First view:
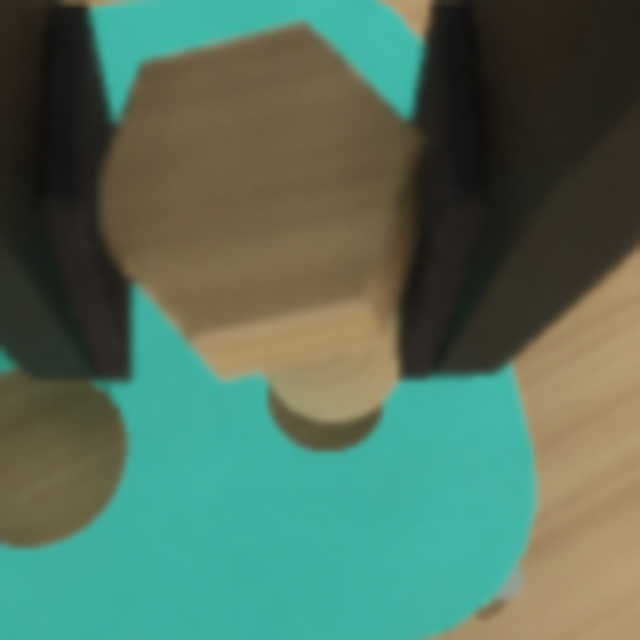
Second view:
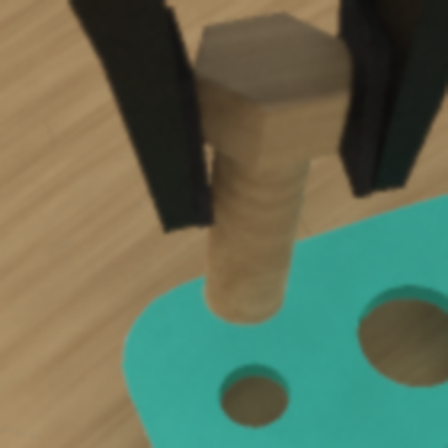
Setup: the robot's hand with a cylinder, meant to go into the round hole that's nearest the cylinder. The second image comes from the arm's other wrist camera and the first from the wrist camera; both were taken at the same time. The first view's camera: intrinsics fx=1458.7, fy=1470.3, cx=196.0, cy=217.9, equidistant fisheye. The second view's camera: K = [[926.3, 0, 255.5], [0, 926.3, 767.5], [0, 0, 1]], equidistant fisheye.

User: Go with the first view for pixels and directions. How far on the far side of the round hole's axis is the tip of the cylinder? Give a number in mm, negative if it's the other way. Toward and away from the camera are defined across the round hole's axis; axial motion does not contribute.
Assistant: -5.4
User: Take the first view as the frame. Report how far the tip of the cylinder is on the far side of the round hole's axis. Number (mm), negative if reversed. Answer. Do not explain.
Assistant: -5.4
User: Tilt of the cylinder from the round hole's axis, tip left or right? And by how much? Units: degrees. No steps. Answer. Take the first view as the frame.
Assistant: right, 7°
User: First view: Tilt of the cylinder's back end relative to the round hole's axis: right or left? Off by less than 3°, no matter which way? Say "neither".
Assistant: left
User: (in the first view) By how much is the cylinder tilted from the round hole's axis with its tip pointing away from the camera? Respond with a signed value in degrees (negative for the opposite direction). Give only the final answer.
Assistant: +8
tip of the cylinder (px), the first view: (334, 351)
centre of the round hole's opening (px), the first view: (326, 394)
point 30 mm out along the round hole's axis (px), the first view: (338, 302)
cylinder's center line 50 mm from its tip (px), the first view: (251, 179)
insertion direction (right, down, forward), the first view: [0.05, 0.40, 0.92]
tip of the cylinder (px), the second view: (244, 293)
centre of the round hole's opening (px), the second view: (254, 395)
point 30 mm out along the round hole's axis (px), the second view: (248, 326)
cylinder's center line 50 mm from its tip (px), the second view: (274, 59)
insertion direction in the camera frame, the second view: [0.03, -0.01, 1.00]
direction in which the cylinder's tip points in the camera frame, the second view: [-0.08, 0.13, 0.99]
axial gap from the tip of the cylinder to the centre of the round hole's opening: 31.8 mm
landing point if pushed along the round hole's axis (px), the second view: (250, 370)
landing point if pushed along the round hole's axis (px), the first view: (322, 440)
